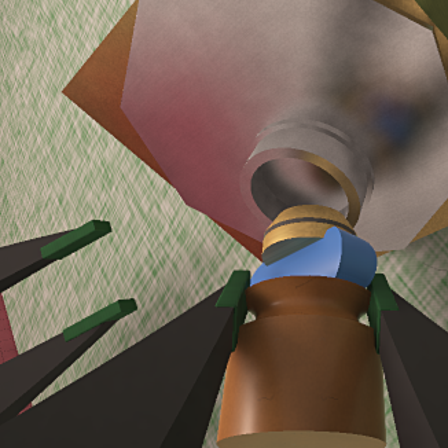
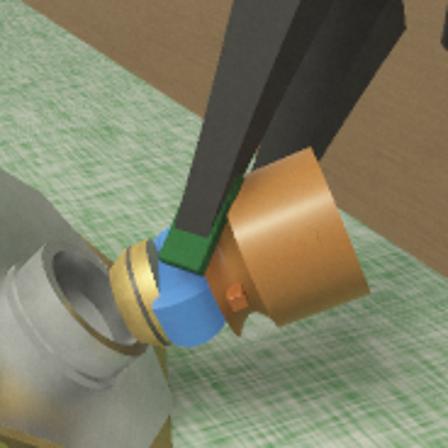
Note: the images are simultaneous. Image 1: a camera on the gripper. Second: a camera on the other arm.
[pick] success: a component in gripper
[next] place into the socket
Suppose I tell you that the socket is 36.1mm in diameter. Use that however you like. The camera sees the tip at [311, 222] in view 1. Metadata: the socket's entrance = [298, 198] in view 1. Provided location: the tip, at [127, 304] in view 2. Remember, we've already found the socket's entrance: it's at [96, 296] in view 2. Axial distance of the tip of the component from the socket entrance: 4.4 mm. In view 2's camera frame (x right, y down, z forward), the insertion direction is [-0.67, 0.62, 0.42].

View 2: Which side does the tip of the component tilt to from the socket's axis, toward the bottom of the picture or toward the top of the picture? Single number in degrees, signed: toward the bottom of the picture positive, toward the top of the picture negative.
-19

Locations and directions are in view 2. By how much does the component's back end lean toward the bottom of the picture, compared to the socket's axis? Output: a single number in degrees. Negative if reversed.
19

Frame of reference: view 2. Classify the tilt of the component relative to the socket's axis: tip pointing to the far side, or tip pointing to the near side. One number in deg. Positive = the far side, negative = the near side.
-8

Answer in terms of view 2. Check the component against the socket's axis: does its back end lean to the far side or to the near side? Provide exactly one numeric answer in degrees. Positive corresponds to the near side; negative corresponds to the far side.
-8

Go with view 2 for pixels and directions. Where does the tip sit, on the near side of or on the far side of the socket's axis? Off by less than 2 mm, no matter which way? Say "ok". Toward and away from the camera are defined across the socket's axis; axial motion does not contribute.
far side

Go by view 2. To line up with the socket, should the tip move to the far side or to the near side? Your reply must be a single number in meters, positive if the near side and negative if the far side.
0.0032
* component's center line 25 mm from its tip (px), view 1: [308, 292]
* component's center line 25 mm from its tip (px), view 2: [203, 274]
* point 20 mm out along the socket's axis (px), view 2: [143, 255]
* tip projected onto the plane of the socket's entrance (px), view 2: [117, 313]
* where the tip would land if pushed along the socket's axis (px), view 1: [315, 213]

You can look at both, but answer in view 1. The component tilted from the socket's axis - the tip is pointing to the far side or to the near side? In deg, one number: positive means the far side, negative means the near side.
-10
